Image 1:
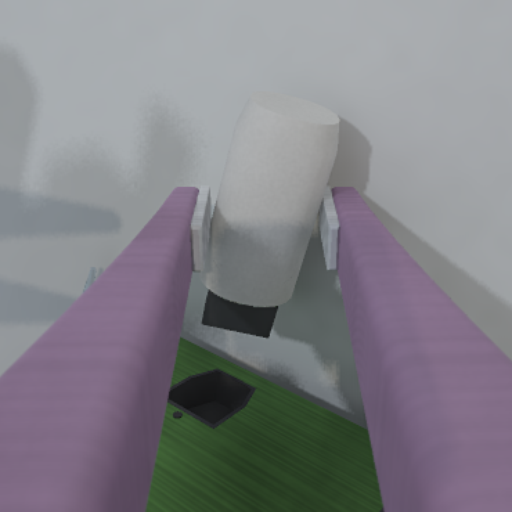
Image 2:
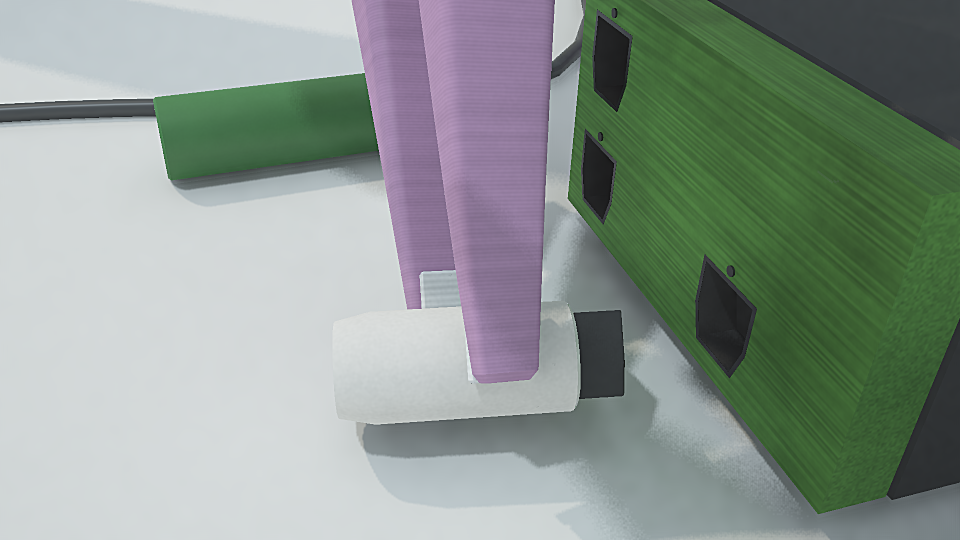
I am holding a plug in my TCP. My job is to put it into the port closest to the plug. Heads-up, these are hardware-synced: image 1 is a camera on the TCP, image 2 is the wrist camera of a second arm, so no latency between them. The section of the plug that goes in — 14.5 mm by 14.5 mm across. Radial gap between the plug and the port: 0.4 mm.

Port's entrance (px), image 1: (211, 394)
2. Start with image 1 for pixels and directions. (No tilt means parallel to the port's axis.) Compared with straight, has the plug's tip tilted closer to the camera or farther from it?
Farther from the camera.
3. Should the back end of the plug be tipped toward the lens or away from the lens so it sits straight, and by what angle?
Away from the lens, 6°
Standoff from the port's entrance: 19.1 mm
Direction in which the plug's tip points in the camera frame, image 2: [1.00, -0.05, 0.08]
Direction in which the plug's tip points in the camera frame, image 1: [-0.27, 0.90, 0.34]
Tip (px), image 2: (614, 352)
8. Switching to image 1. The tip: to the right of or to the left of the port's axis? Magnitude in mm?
Right, 4.4 mm
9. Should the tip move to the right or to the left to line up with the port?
Left
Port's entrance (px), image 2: (720, 319)
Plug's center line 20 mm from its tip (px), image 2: (501, 359)
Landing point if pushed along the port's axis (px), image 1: (231, 388)
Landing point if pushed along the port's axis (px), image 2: (711, 334)
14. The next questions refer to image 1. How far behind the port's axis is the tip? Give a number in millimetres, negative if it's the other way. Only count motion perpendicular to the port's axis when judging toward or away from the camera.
2.4
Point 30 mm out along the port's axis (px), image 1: (219, 270)
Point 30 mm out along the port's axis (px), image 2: (562, 348)
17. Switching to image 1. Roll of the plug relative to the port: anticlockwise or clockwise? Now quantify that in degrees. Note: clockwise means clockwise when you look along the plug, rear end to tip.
Anticlockwise, 38°
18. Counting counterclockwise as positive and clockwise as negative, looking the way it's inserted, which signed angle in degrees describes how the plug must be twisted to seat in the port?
-38°
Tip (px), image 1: (236, 312)
